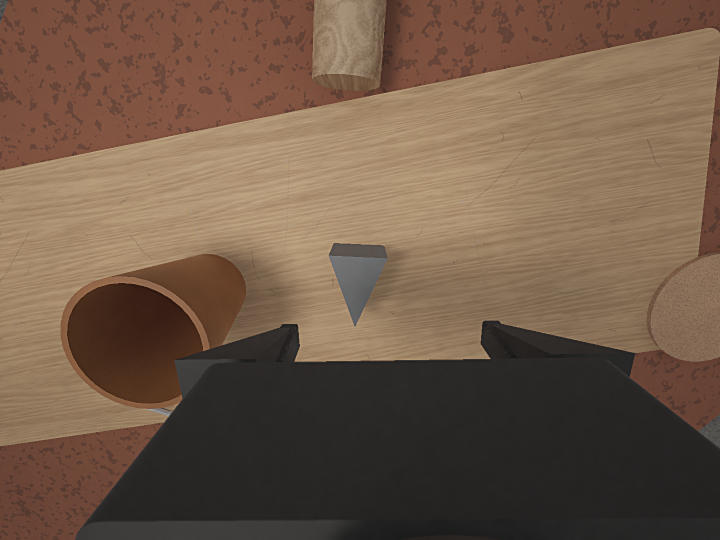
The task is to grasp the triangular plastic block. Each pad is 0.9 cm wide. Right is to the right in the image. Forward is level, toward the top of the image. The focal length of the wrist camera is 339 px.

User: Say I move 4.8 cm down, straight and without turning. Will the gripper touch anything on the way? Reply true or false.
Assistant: false

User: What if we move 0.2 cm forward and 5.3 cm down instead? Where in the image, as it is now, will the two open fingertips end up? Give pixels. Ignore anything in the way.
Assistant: (315, 290) and (452, 287)

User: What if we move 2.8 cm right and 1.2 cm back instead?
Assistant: (361, 359) and (539, 357)
